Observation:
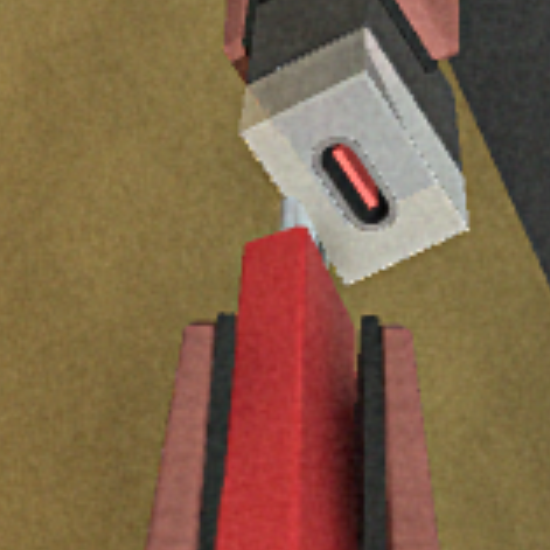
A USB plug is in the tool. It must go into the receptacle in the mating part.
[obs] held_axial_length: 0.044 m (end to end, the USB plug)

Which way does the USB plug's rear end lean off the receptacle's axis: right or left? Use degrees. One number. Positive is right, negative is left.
1.2
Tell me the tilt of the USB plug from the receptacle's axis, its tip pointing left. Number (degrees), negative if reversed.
1.2
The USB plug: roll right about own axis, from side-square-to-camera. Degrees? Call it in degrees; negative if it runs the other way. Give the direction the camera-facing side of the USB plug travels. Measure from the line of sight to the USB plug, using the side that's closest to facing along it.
-23.2
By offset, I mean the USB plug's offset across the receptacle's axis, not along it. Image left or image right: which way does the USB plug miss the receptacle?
Image left
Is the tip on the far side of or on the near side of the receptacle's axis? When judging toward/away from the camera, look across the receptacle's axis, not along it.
Far side
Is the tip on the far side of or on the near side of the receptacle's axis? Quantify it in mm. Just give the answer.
5.1 mm to the far side
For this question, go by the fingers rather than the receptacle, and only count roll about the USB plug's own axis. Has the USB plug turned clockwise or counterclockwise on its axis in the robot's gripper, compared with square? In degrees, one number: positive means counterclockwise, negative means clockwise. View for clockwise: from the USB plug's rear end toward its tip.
23.3
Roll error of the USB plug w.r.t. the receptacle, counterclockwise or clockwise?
Clockwise
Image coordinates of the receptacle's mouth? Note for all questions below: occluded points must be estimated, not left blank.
(355, 184)
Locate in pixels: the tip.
(302, 232)
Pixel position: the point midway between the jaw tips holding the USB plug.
(296, 364)
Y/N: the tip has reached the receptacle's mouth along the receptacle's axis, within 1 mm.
Yes
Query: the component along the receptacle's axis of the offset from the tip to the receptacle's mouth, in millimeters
0.2
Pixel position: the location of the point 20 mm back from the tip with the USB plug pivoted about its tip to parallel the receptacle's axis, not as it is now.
(290, 401)
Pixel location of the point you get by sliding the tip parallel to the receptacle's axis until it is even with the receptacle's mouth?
(302, 231)
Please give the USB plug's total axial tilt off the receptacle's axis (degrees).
1.2
